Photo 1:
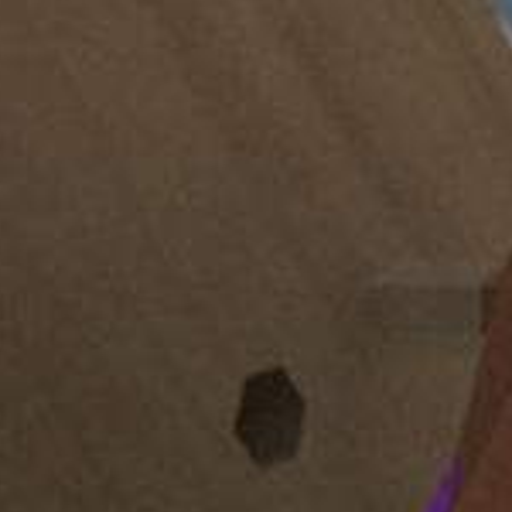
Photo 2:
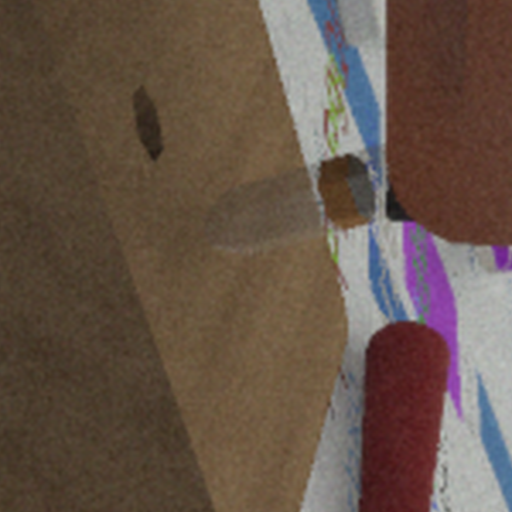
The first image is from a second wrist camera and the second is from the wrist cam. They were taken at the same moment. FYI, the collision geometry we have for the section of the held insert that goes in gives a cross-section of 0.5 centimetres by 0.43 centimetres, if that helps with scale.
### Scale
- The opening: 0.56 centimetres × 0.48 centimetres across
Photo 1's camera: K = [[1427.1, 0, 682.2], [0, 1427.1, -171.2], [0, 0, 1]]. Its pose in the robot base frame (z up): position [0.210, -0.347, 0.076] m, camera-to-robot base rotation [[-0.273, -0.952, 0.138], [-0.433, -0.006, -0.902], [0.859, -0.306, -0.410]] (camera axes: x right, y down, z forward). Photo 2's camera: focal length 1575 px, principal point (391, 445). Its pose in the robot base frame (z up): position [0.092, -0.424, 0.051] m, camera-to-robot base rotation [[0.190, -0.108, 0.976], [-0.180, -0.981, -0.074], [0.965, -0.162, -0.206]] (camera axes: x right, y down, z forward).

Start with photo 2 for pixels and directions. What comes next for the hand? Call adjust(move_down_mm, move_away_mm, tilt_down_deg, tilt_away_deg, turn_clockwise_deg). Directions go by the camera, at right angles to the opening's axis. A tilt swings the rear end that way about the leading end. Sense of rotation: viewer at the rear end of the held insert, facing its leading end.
adjust(-8.0, -2.5, 4, 9, 23)
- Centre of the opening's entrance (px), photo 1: (271, 417)
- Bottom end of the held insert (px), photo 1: (374, 305)
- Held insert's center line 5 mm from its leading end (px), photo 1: (441, 305)
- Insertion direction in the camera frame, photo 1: [-0.86, 0.31, 0.41]
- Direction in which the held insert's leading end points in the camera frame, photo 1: [-0.87, 0.15, 0.47]
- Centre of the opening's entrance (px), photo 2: (148, 123)
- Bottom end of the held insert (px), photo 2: (212, 230)
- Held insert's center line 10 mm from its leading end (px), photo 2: (339, 194)
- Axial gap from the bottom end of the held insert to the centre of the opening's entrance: 2 mm
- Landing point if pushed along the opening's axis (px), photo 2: (185, 235)
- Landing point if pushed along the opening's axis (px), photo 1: (347, 310)
